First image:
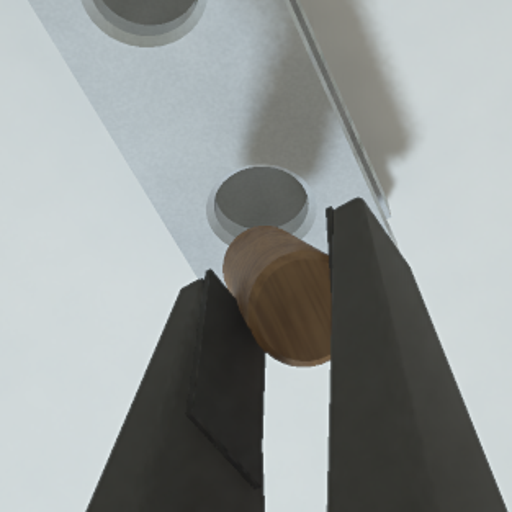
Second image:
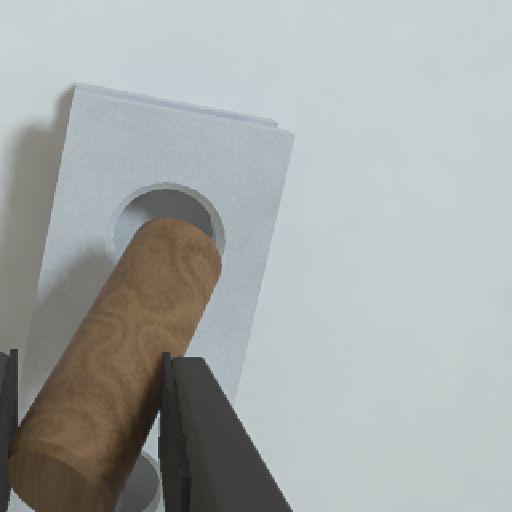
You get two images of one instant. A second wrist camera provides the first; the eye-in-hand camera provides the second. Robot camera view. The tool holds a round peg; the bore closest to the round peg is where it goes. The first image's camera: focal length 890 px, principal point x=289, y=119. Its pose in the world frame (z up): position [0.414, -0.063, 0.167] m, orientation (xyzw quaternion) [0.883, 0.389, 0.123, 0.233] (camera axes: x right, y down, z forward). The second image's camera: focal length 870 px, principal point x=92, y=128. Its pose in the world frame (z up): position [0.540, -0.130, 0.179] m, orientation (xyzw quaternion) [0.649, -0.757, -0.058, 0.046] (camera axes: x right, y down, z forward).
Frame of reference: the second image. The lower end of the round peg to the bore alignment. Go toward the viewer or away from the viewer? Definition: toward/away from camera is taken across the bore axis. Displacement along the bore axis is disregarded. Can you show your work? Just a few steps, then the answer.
The second image: tip at x=178, y=252, bore at x=165, y=241
The first image: tip at x=263, y=267, bore at x=261, y=210
Let g be the gap along the axis, d the offset away from the second image's camera, and s the offset to the right in the second image
s ≈ 1.7 mm
In the second image it looks 2.3 mm out along the axis: 0.28 g + 0.96 d - 0.02 s = 2.3
In the first image it looks 10.7 mm out along the axis: 0.59 g - 0.52 d + 0.62 s = 10.7
Solving: g = 14.7 mm, d = -1.9 mm
=> away
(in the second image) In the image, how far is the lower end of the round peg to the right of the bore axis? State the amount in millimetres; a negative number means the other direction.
+1.7
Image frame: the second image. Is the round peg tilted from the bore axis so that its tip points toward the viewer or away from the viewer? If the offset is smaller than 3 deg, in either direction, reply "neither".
toward
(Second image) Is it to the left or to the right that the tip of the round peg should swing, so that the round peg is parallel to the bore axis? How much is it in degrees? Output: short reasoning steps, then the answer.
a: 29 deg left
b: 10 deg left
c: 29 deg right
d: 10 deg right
Tip at x=178, y=252
30 mm back along its center line: x=110, y=381
If it were straight, that would be at x=198, y=316
The difference has a component of 105.3 px to the left
At about 7.19 px/mm, that's 105.3 / 7.19 = 14.6 mm
Its rear end leans asin(14.6 / 30) = 29° that way, so its tip points to the right
=> a
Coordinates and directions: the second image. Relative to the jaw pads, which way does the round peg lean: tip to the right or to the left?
right
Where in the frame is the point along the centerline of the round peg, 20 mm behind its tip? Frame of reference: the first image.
x=278, y=281
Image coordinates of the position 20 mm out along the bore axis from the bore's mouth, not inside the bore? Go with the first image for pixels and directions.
x=262, y=275
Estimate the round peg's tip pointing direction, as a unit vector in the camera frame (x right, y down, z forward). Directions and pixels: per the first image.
[-0.15, 0.04, 0.99]
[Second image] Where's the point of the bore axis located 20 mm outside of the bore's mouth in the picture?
x=174, y=275
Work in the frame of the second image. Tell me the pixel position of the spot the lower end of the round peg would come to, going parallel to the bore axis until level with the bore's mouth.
x=171, y=229
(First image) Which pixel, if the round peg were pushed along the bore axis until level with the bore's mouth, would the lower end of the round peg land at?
x=263, y=220
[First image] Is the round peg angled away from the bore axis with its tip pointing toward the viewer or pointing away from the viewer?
away
